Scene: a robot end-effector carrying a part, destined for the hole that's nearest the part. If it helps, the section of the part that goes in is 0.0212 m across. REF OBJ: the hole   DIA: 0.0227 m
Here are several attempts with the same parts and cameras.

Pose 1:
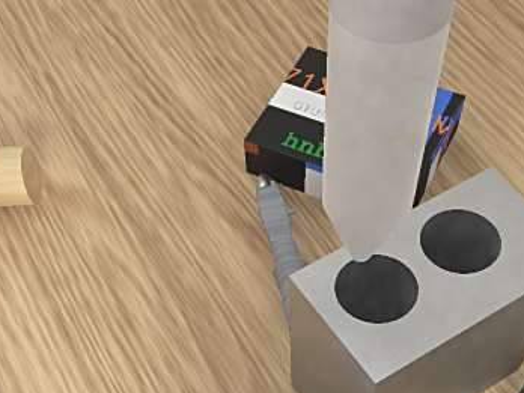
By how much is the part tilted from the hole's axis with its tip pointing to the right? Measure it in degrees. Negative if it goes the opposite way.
0
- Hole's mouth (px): [376, 288]
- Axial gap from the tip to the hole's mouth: 9.3 mm

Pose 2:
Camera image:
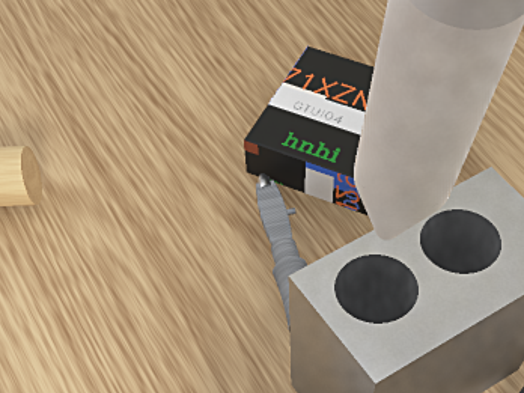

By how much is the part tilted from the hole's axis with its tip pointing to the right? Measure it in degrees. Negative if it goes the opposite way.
-5
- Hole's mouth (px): [376, 288]
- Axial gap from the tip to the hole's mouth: 22.0 mm

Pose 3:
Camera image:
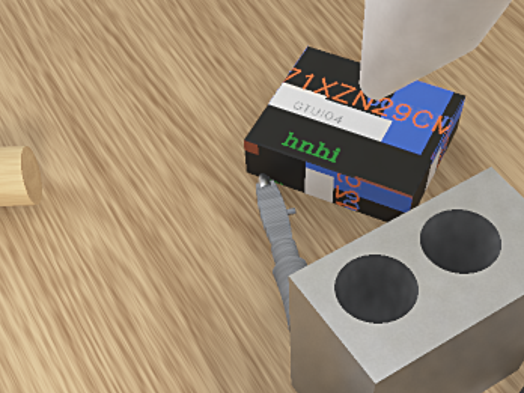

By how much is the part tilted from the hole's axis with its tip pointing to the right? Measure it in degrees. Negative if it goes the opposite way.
-22
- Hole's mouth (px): [376, 288]
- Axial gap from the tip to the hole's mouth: 61.7 mm

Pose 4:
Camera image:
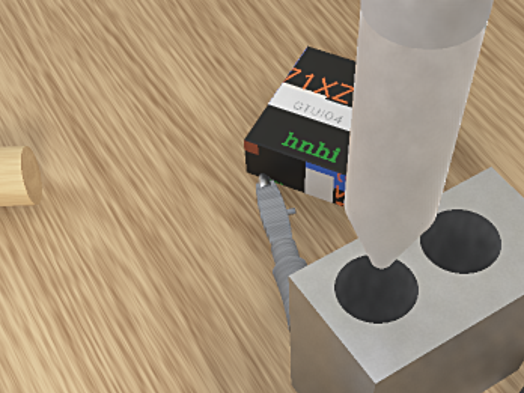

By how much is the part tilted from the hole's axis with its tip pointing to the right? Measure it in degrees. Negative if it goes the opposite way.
0
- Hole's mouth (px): [376, 288]
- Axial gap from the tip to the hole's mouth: 11.3 mm

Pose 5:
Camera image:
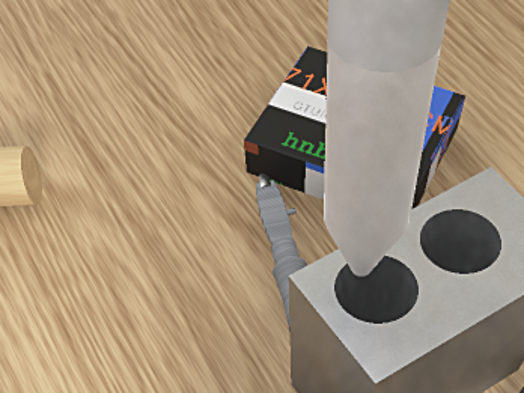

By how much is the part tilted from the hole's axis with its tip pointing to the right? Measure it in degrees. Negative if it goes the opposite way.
1
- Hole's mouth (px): [376, 288]
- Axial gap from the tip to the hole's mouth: 0.7 mm

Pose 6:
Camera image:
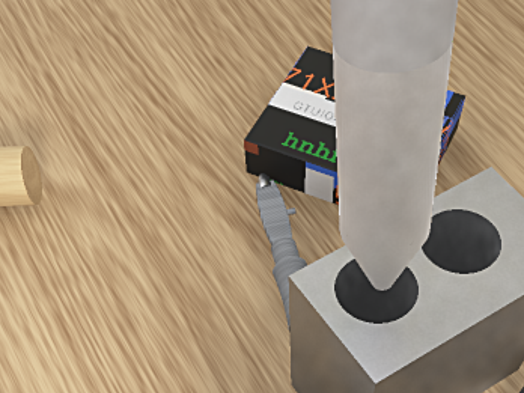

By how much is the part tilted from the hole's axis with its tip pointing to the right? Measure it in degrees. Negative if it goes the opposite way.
6
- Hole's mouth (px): [376, 288]
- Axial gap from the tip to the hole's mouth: 4.8 mm

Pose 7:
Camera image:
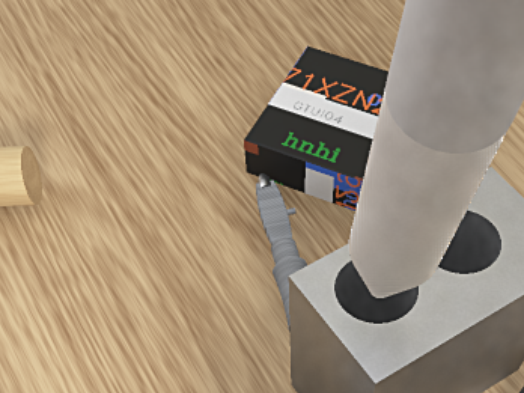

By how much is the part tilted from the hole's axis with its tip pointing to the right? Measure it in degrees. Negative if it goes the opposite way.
-5
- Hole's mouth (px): [376, 288]
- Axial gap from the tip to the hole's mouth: 8.5 mm

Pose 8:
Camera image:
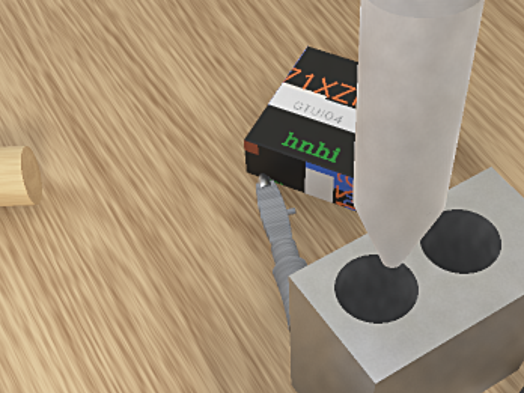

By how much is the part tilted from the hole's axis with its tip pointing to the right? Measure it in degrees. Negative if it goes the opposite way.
3
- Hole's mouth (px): [376, 288]
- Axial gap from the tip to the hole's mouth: 11.1 mm
